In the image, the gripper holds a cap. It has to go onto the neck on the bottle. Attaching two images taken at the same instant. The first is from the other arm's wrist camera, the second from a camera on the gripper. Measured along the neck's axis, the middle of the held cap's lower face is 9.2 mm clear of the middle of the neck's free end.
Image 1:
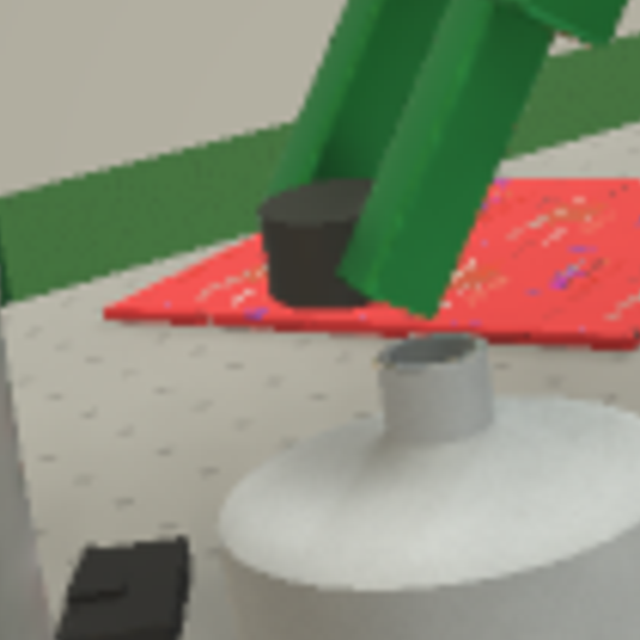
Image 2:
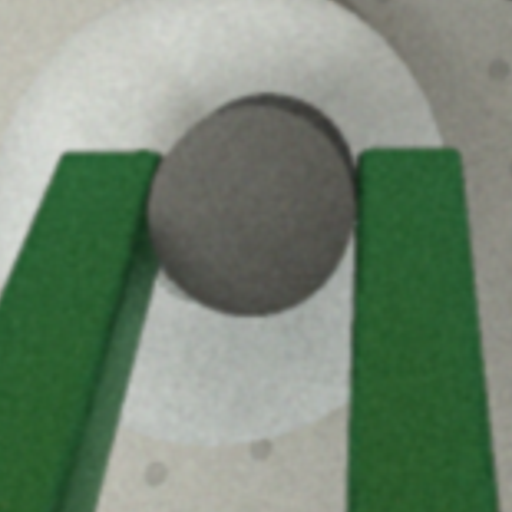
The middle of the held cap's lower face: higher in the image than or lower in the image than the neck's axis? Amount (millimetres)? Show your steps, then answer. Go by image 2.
Leading end at (266, 185), neck at (204, 239)
Gap along the axis ≈ 9.2 mm
Pushed straight on, it lands at (271, 170)
Its miss has a component of 67.3 px toward the top of the picture
Scale that way ≈ 8.51 px/mm
Offset = 67.3 / 8.51 = 7.9 mm
Answer: 7.9 mm higher
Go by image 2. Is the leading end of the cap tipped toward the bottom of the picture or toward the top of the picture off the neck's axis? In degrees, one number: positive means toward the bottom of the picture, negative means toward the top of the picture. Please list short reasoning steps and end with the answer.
Leading end at (266, 185)
10 mm back along its center line: (254, 205)
If it were straight, that would be at (259, 205)
The difference has a component of 0.5 px toward the bottom of the picture
At about 10.08 px/mm, that's 0.5 / 10.08 = 0.0 mm
Its back end leans asin(0.0 / 10) = 0° that way
Answer: 0
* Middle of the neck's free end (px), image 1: (430, 349)
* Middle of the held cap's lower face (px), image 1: (345, 285)
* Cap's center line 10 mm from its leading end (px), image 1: (336, 215)
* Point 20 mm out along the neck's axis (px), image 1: (410, 205)
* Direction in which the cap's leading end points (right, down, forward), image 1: [0.09, 0.94, 0.32]
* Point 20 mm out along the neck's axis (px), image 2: (178, 289)
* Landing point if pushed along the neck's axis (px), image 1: (355, 350)
